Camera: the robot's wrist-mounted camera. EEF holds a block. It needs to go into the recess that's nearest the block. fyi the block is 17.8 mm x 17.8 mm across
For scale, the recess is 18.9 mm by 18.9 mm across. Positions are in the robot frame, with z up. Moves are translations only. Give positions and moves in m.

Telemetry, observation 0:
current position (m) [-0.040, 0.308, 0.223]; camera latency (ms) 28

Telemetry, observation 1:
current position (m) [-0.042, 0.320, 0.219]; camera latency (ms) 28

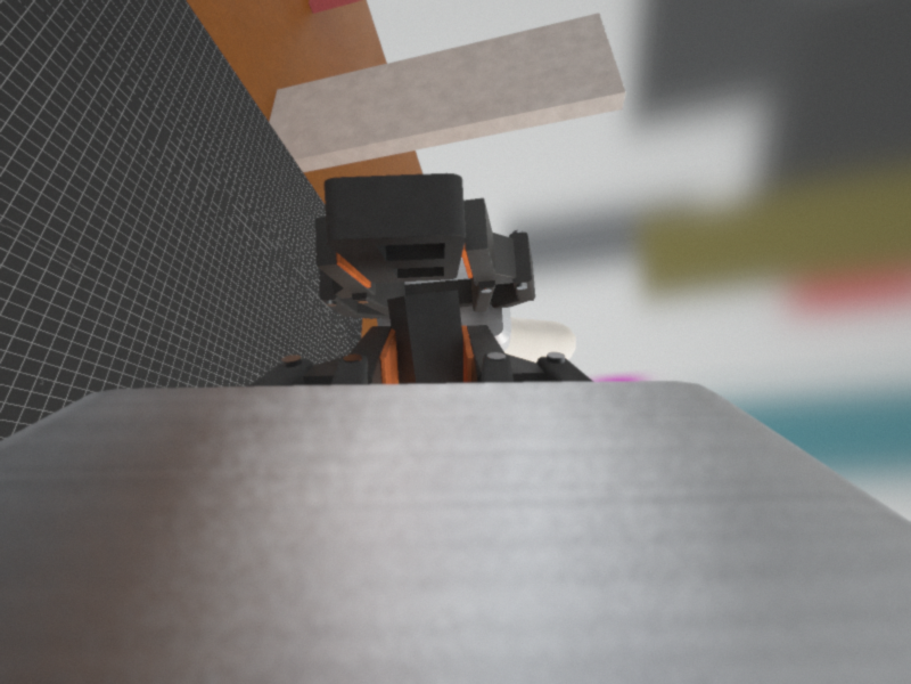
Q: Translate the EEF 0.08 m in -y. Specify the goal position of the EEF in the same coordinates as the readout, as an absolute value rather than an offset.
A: [-0.042, 0.240, 0.219]

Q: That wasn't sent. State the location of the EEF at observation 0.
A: [-0.040, 0.308, 0.223]

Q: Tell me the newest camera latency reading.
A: 28 ms
